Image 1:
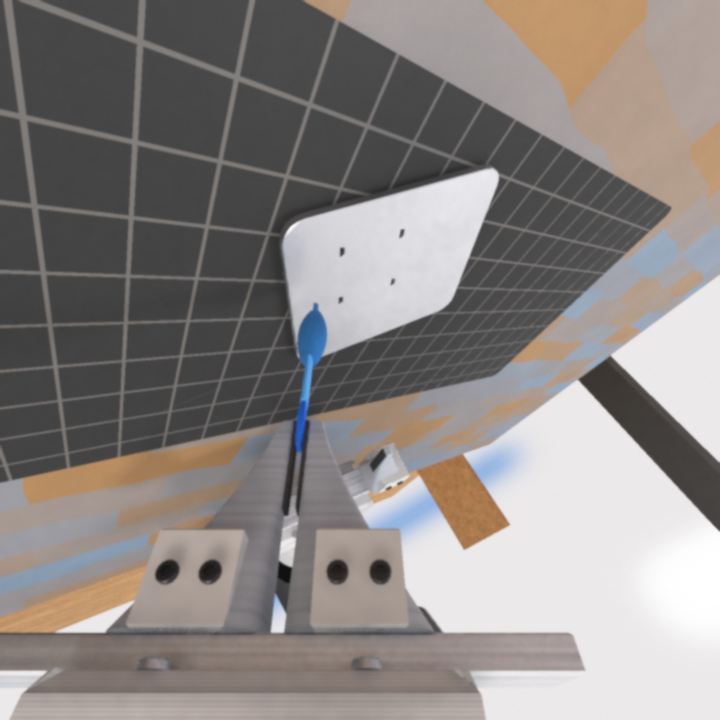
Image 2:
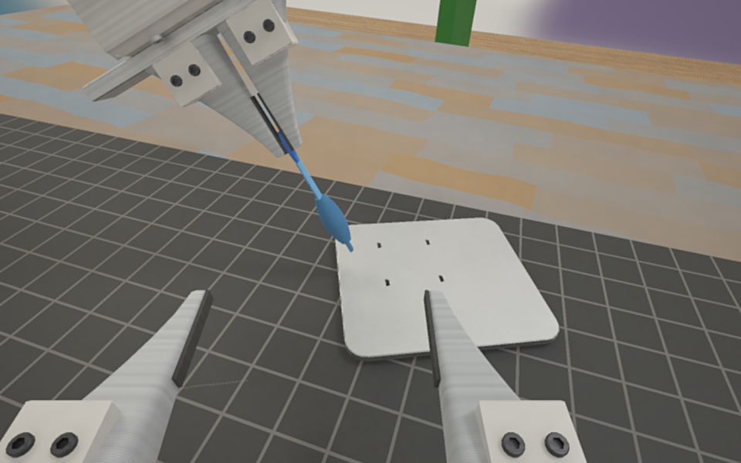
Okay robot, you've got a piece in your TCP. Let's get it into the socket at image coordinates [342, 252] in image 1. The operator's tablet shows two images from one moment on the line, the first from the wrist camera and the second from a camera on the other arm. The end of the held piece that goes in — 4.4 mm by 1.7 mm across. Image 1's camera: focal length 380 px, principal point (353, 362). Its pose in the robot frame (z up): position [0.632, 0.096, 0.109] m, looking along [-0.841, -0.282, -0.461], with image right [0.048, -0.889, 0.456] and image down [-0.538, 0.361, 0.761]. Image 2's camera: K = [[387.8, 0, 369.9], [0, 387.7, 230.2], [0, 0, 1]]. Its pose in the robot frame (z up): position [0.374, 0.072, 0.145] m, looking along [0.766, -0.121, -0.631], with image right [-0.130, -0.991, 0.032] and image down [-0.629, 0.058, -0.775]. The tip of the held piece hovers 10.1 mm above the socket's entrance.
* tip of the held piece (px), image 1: (316, 306)
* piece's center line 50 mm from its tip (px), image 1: (304, 403)
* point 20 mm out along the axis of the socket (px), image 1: (366, 286)
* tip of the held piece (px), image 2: (352, 250)
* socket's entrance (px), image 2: (379, 245)
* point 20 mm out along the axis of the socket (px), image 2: (381, 215)
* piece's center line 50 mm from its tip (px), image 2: (298, 162)
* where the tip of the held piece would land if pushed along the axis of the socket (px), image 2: (352, 264)
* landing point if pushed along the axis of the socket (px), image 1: (306, 289)
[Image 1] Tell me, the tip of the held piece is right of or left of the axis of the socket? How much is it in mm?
left, 20 mm
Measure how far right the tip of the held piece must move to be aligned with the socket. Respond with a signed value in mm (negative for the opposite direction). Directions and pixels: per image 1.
+20
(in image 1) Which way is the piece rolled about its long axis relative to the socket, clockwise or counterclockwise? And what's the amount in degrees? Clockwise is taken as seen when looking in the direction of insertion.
Can't tell exactly from this view: somewhere between 18.0 deg clockwise and 12.0 deg counterclockwise. I'd look again from closer, or from another side.
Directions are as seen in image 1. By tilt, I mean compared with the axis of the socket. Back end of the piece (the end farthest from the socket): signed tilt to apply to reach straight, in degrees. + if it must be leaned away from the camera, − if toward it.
25.0°
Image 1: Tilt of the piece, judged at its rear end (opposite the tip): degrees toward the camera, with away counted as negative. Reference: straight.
25.0°
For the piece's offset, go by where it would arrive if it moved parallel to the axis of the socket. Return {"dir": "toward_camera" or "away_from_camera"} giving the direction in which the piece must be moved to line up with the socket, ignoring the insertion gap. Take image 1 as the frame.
{"dir": "toward_camera"}
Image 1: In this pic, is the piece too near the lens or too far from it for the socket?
Too far
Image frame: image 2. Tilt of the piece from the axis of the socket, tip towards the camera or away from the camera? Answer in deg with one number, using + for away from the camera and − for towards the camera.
-11.7
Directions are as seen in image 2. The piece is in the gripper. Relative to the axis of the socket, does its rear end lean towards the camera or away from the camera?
away
